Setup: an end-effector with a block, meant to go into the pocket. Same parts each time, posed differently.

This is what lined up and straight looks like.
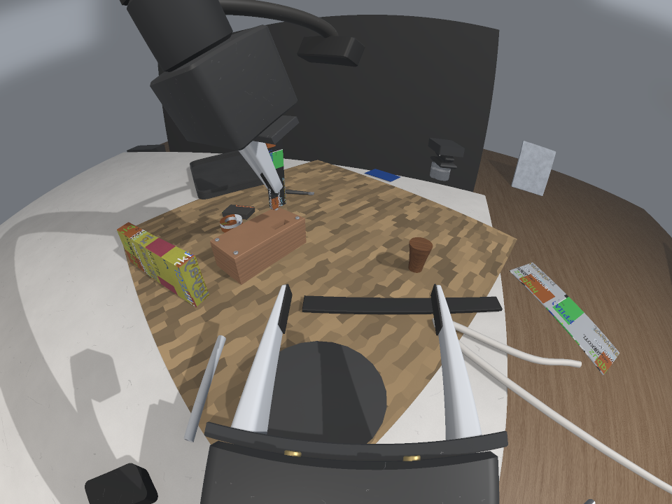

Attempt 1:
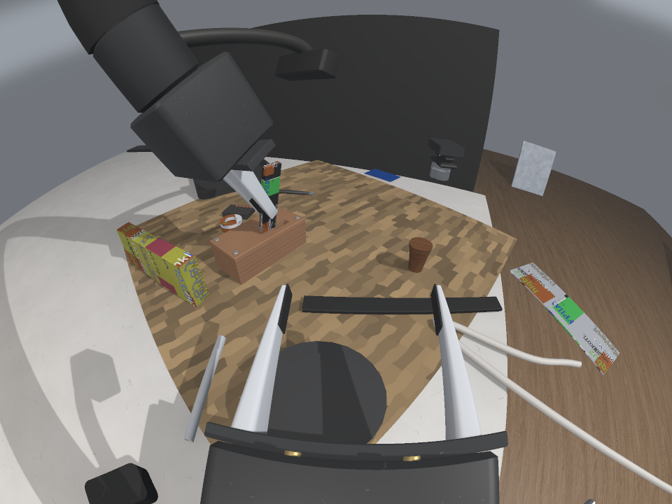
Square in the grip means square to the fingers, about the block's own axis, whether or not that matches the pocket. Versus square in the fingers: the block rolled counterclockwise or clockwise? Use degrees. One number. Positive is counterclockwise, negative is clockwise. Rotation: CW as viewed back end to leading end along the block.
1
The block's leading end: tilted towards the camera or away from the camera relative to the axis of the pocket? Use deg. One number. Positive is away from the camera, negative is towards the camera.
6
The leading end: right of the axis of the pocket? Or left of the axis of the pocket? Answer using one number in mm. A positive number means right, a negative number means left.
-13
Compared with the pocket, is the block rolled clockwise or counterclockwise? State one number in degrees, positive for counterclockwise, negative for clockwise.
0
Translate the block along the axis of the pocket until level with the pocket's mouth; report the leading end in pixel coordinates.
x=267, y=230
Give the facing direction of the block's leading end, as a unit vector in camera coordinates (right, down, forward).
[-0.19, 0.75, 0.64]
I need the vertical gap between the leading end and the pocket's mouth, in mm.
1

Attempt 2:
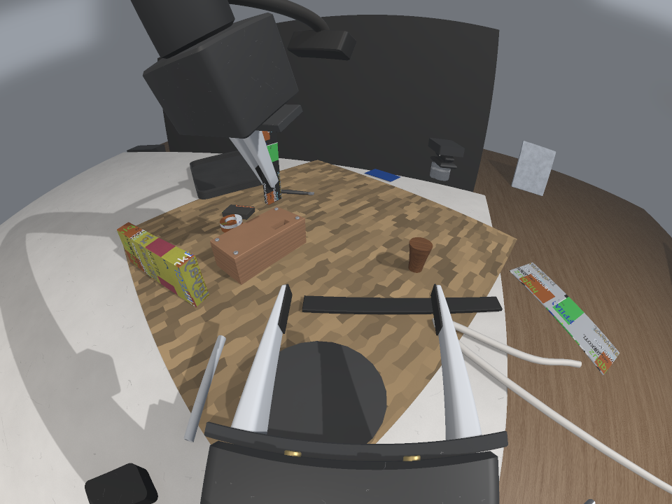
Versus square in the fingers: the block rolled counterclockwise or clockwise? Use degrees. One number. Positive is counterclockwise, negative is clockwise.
-6
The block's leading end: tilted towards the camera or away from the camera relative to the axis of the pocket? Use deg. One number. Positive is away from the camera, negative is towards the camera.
1
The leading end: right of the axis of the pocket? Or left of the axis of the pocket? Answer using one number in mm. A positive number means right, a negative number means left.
-4
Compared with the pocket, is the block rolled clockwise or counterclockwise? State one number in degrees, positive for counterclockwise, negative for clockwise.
1
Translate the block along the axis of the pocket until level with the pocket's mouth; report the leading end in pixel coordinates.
x=276, y=226
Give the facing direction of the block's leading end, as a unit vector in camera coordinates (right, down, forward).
[-0.01, 0.80, 0.60]
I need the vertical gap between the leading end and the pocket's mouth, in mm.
27
